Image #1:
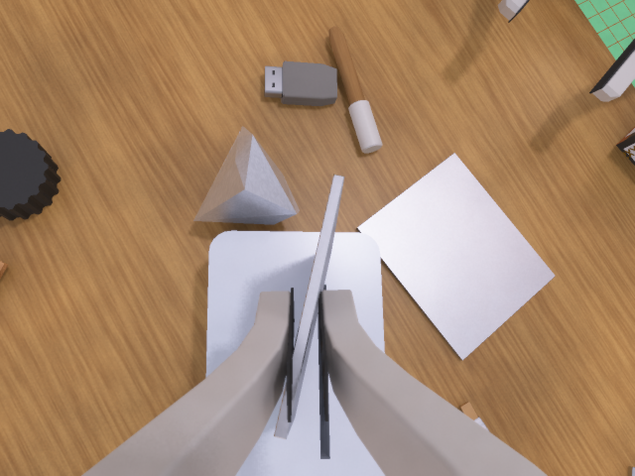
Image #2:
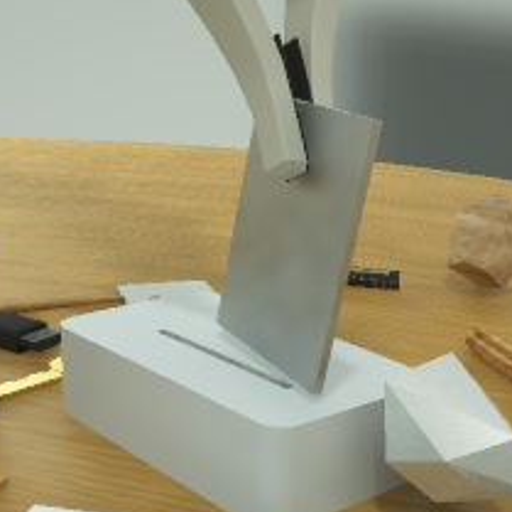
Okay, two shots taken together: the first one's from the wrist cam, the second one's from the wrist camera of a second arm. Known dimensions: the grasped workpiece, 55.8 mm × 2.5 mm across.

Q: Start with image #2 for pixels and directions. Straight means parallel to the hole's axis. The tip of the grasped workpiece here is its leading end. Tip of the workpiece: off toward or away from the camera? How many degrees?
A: Toward, 2.6°
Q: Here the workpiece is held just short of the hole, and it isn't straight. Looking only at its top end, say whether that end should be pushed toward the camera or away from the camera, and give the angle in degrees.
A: Toward the camera, 2.6°
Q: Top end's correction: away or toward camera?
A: toward
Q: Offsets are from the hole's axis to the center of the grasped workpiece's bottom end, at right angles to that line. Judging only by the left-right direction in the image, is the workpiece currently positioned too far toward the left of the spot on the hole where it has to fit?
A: No
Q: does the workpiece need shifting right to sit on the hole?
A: no
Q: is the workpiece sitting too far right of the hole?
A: yes
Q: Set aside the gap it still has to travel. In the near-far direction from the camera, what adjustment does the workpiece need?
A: Move it farther from the camera.
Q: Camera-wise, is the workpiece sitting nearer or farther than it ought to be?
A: nearer
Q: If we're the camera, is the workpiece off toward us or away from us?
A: toward us
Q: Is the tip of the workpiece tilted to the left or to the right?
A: The tip is tilted to the left.
